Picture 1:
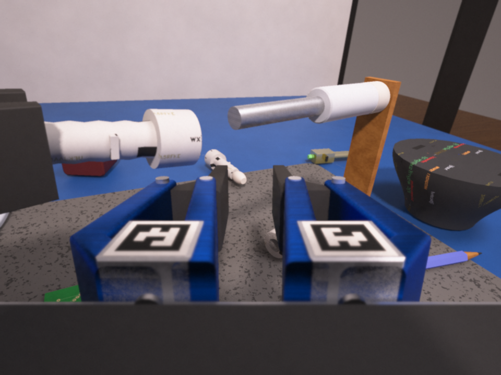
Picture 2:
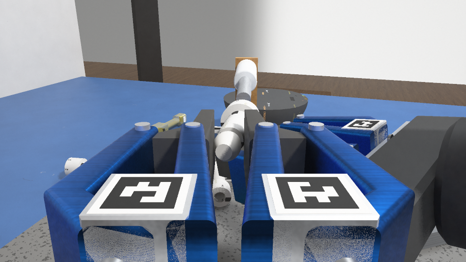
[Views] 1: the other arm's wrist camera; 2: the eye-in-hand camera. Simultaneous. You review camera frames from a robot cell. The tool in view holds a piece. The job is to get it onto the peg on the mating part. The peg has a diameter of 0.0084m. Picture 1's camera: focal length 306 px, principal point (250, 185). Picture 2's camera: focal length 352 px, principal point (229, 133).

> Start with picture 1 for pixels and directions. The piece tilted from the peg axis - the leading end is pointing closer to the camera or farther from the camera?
Closer
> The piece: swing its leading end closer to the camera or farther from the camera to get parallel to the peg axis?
Farther
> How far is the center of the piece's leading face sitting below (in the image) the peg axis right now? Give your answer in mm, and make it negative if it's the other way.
+4.2
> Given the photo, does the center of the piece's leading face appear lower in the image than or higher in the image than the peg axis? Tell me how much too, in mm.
4.2 mm lower
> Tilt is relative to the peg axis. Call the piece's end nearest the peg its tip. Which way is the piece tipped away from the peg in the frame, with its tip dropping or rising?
dropping
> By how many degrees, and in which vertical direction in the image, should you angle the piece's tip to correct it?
7° up
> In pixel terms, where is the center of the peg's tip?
(234, 118)
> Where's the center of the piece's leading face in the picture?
(189, 137)
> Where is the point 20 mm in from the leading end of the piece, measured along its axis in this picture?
(127, 140)
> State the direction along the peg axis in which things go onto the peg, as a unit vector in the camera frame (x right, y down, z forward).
[0.78, -0.25, 0.58]
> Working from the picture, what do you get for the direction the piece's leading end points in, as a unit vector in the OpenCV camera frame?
[0.81, -0.13, 0.57]
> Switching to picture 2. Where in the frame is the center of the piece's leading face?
(242, 117)
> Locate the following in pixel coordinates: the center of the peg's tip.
(243, 99)
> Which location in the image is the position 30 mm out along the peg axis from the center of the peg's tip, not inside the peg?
(241, 115)
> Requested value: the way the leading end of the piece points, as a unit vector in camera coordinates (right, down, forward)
[0.14, -0.25, 0.96]
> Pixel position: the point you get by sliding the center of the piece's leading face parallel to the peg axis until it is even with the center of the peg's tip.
(243, 107)
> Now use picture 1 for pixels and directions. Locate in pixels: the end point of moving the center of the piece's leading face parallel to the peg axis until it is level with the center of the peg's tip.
(233, 130)
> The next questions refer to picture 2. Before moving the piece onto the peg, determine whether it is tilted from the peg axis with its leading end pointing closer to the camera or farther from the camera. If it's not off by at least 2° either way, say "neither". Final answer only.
Farther
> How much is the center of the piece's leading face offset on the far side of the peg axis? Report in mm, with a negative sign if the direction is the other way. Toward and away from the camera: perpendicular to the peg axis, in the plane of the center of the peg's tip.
+4.4
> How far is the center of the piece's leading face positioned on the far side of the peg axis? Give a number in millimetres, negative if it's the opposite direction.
+4.4
